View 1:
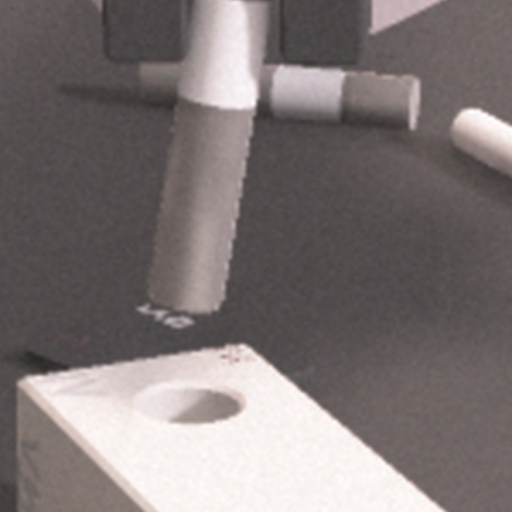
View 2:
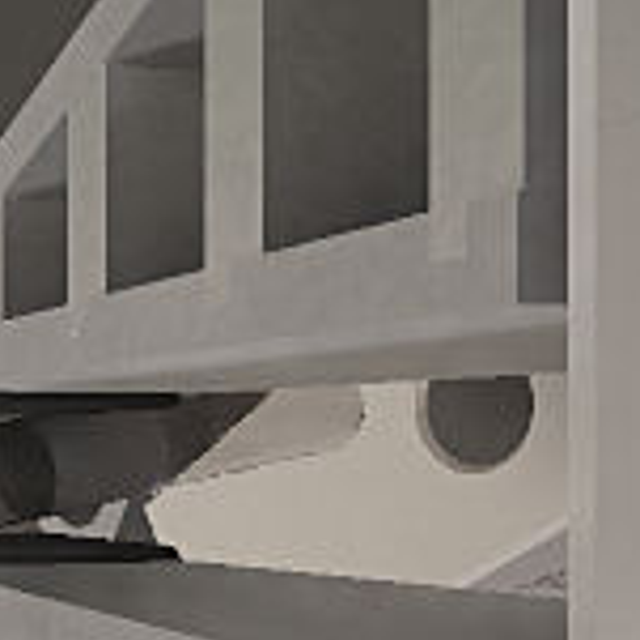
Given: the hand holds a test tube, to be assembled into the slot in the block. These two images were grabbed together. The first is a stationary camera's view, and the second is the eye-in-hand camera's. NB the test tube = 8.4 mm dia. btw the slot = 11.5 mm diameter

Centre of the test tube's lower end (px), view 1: (184, 301)
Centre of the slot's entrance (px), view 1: (190, 402)
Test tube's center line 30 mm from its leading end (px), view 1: (227, 36)
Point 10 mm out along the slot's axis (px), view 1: (190, 319)
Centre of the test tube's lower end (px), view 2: (327, 404)
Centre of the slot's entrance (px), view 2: (471, 404)
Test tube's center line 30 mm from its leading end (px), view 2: (68, 460)
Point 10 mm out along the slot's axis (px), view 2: (383, 407)
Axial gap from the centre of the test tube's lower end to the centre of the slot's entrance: 13.3 mm
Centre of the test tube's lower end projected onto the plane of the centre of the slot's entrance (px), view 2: (443, 401)
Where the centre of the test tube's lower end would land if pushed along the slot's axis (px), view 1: (183, 412)
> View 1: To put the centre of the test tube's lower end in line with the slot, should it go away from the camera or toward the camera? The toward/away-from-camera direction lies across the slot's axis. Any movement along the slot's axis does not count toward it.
Away
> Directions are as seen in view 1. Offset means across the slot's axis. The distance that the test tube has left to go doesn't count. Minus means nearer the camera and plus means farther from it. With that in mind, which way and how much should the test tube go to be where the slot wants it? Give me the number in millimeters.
+3.0 mm
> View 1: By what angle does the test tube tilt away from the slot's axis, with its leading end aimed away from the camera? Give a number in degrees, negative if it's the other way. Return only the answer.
-5
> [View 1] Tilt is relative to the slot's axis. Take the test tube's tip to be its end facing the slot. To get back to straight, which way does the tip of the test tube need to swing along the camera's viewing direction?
Away from the camera
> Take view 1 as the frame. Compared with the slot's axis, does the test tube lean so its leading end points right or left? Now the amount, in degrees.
Left, 8°
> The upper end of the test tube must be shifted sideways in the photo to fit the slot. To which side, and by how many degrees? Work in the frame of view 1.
Left, 8°
